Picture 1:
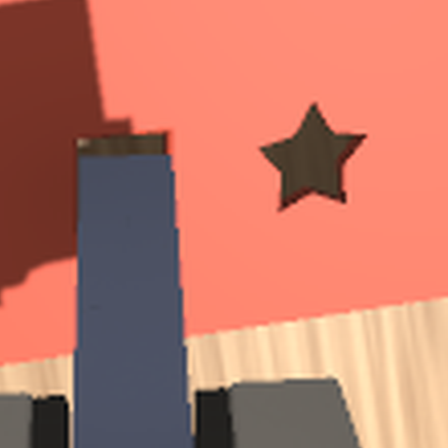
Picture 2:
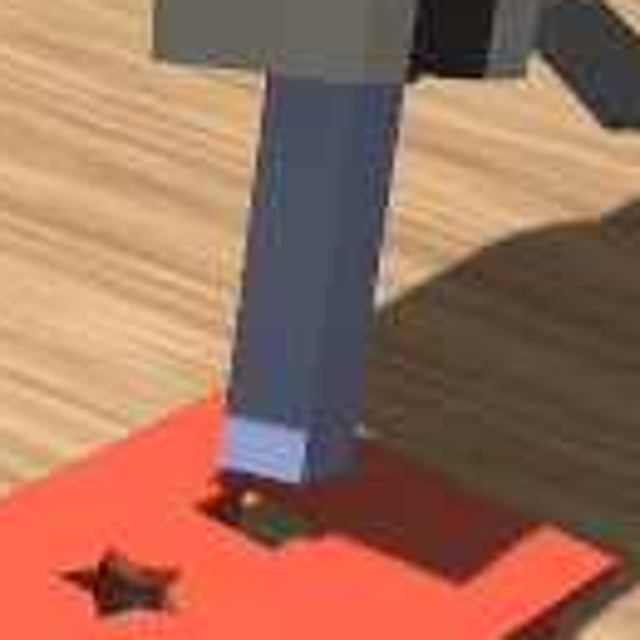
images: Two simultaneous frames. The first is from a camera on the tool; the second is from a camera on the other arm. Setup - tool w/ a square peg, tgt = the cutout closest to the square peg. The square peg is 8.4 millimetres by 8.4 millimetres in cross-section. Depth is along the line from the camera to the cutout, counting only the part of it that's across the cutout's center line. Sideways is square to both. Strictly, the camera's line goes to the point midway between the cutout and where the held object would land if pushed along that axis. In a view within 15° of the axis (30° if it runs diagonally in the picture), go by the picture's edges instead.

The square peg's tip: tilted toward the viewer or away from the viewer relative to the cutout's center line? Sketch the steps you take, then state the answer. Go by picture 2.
If it were straight, the square peg would be seen about 60° from end-on
It's seen about 78° from end-on
Its rear end leans 78 - 60 = 18° away from the viewer, so its tip points toward the viewer
Answer: toward
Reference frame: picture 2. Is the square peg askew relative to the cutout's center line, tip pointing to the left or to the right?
right
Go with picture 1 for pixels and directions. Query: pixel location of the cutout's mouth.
[123, 183]
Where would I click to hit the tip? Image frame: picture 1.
[127, 194]
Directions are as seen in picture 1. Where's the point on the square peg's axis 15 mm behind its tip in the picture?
[129, 310]
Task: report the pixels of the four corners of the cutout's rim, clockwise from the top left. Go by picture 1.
[77, 143], [168, 132], [168, 221], [77, 233]
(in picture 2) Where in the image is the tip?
[284, 468]
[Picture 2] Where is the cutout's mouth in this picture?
[262, 509]
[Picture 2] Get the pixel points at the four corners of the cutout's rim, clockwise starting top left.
[193, 505], [253, 473], [331, 513], [272, 547]
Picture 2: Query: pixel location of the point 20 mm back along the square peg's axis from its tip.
[314, 240]
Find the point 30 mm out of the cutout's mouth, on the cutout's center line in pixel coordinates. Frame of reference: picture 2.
[328, 199]
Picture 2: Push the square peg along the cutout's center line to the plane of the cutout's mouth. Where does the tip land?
[274, 511]
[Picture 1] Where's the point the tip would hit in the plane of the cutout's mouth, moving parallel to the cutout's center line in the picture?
[116, 175]
